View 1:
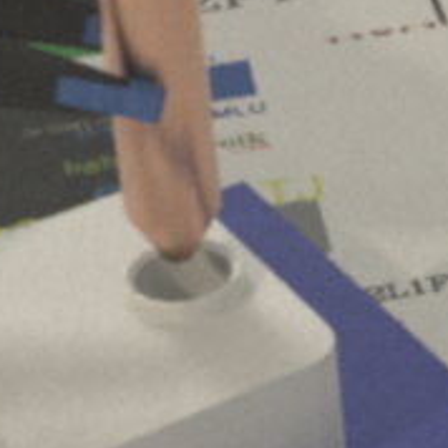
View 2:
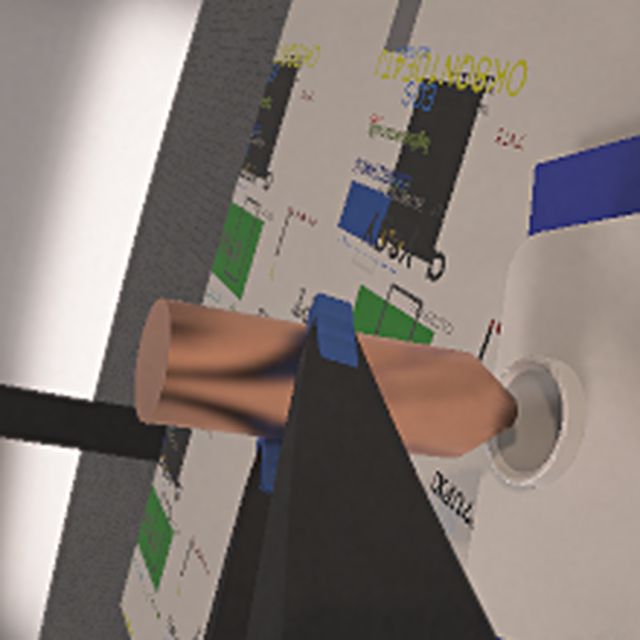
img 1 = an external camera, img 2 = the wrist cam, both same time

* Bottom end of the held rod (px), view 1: (179, 254)
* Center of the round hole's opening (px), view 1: (182, 269)
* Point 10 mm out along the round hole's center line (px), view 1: (177, 234)
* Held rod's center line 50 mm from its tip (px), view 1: (156, 64)
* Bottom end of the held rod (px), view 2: (507, 411)
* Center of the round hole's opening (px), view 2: (522, 419)
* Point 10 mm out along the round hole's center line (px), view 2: (486, 413)
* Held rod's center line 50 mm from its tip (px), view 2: (293, 381)
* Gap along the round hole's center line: 5.1 mm
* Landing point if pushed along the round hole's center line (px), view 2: (525, 415)
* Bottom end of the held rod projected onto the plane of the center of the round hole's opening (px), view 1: (181, 272)
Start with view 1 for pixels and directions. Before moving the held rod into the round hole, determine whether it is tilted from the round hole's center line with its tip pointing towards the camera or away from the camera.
Towards
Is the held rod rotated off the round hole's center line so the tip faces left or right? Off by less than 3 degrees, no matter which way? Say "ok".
ok
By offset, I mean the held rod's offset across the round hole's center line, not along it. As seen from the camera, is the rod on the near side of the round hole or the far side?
near
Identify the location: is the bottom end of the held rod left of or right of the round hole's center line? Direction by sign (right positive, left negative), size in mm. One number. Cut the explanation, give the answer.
-0.3
